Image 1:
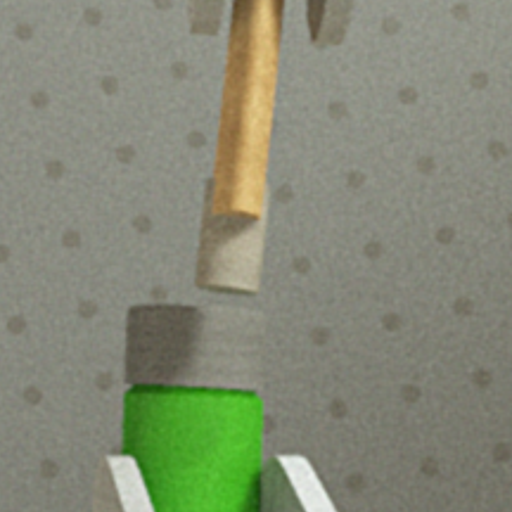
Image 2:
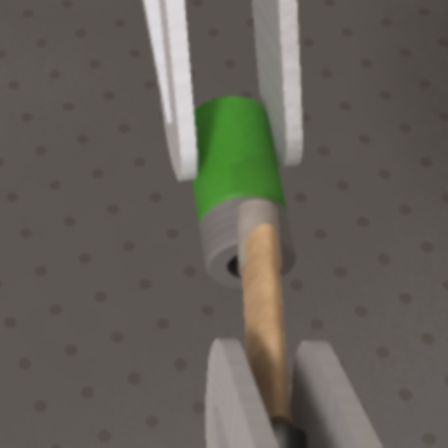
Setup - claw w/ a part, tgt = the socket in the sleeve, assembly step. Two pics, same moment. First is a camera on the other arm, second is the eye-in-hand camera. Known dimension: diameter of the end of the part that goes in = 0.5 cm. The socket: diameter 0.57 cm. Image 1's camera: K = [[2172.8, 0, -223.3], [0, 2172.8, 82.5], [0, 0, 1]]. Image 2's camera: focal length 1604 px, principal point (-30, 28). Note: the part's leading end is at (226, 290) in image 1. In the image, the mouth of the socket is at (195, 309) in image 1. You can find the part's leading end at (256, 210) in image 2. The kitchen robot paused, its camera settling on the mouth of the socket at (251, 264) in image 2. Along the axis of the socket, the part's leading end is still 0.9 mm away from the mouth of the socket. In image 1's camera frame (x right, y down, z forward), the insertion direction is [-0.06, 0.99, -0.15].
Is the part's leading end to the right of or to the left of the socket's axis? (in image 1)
right

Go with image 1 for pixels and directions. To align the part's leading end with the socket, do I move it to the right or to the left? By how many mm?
left, 2 mm

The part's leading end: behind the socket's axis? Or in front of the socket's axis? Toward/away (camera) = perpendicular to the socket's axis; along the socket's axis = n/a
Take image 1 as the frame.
in front

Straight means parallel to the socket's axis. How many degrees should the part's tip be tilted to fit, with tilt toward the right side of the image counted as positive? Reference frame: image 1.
5°

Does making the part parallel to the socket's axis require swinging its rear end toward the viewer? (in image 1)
yes
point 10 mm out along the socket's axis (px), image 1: (199, 191)
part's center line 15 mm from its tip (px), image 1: (247, 104)
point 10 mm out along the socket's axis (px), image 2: (263, 332)
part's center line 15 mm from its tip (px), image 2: (263, 320)
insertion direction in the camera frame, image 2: [-0.03, -0.74, 0.68]
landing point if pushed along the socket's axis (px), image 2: (255, 204)
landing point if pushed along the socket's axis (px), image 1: (226, 301)

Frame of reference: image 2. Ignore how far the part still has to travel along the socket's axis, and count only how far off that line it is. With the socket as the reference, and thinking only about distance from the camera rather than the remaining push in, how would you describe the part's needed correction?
Further from the camera

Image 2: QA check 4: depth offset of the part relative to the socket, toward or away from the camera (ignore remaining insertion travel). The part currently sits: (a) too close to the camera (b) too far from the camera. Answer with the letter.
a
